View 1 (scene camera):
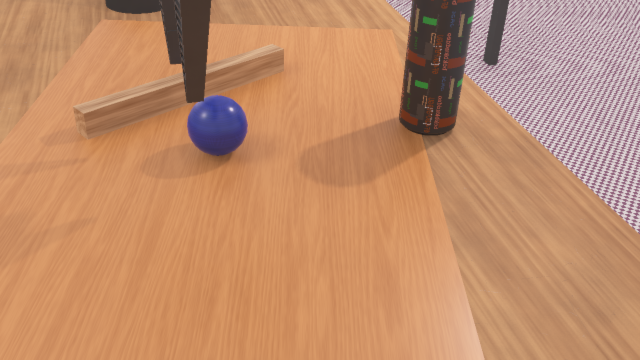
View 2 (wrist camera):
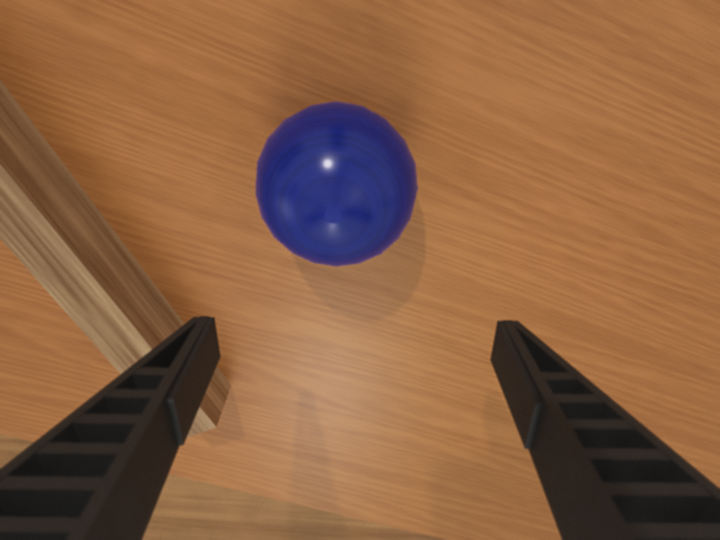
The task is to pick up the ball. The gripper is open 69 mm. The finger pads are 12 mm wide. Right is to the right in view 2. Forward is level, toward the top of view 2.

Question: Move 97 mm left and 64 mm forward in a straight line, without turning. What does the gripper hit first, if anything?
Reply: Nothing
